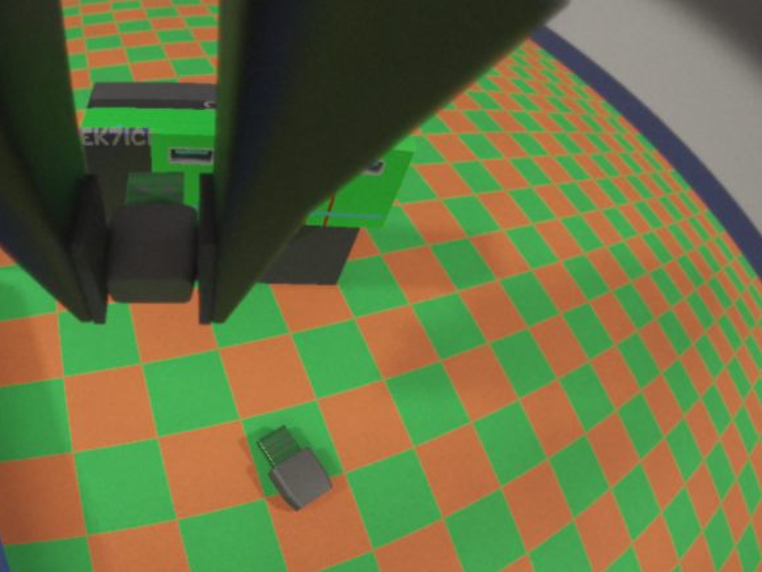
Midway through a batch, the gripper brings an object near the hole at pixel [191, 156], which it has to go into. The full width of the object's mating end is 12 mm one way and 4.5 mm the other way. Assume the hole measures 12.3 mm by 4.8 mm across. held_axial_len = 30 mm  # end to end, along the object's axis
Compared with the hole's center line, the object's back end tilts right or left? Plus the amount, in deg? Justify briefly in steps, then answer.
Tip at (157, 178)
20 mm back along its center line: (152, 249)
If it were straight, that would be at (150, 247)
The difference has a component of 2.0 px right
At about 5.26 px/mm, that's 2.0 / 5.26 = 0.4 mm
Its back end leans asin(0.4 / 20) = 1° that way, so its tip points left
Answer: Right, 1°
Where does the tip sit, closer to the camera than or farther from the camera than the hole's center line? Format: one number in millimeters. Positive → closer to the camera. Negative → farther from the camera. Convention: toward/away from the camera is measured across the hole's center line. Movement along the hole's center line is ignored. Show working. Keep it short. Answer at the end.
Tip at (157, 178), hole at (191, 156)
Gap along the axis ≈ 33.0 mm
Pushed straight in, it lands at (165, 101)
Its miss has a component of 53.2 px closer to the camera
Scale that way ≈ 2.88 px/mm
Offset = 53.2 / 2.88 = 18.5 mm
Answer: +18.5
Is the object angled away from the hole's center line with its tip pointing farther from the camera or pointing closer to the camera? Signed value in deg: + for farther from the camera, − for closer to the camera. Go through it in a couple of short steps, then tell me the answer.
Tip at (157, 178)
20 mm back along its center line: (152, 249)
If it were straight, that would be at (150, 247)
The difference has a component of 2.6 px farther from the camera
At about 3.47 px/mm, that's 2.6 / 3.47 = 0.7 mm
Its back end leans asin(0.7 / 20) = 2° that way, so its tip points closer to the camera
Answer: -2
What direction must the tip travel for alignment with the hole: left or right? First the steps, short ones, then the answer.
Tip at (157, 178), hole at (191, 156)
Gap along the axis ≈ 33.0 mm
Pushed straight in, it lands at (165, 101)
Its miss has a component of 29.2 px left
Scale that way ≈ 3.53 px/mm
Offset = 29.2 / 3.53 = 8.3 mm
Answer: Right
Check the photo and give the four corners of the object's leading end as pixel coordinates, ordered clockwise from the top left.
(129, 171), (184, 170), (184, 186), (130, 186)
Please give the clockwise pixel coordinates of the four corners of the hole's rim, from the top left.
(170, 148), (212, 150), (211, 163), (170, 161)
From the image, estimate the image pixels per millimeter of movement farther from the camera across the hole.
2.7
